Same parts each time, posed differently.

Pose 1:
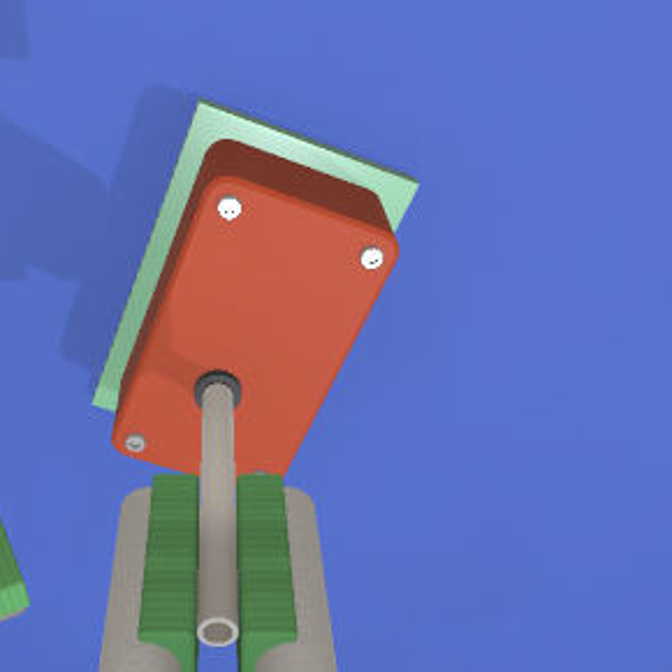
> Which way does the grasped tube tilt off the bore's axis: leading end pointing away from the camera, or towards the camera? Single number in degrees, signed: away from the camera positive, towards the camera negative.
0
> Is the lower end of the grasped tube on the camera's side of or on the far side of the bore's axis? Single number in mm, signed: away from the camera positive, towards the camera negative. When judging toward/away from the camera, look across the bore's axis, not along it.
0.0
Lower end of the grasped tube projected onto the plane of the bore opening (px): (217, 395)

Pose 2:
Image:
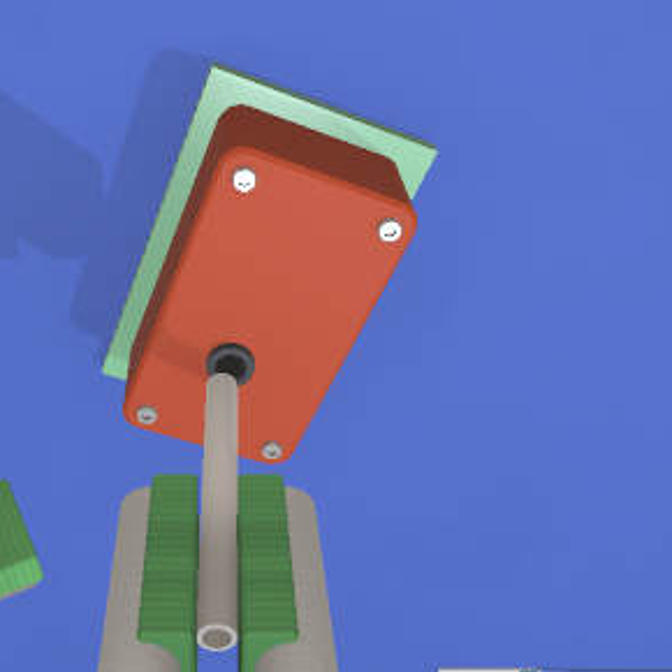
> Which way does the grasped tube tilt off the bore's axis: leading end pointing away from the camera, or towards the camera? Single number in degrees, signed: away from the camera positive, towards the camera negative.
0
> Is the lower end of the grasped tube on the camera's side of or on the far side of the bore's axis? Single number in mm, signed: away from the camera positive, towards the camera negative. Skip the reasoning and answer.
3.3
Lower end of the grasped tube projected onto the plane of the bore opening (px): (221, 380)
